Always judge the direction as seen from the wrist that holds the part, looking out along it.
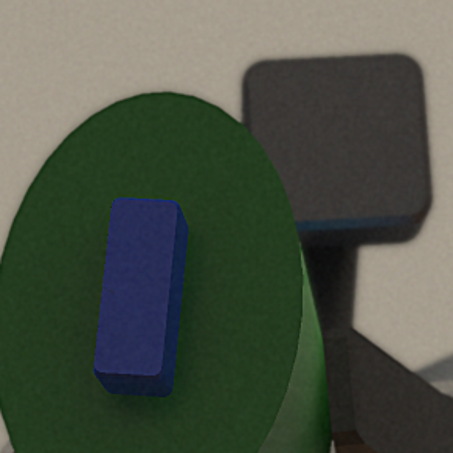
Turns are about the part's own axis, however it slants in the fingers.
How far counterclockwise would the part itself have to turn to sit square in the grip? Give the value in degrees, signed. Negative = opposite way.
-10

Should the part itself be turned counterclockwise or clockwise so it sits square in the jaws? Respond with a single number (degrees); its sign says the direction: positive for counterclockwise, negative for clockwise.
-10
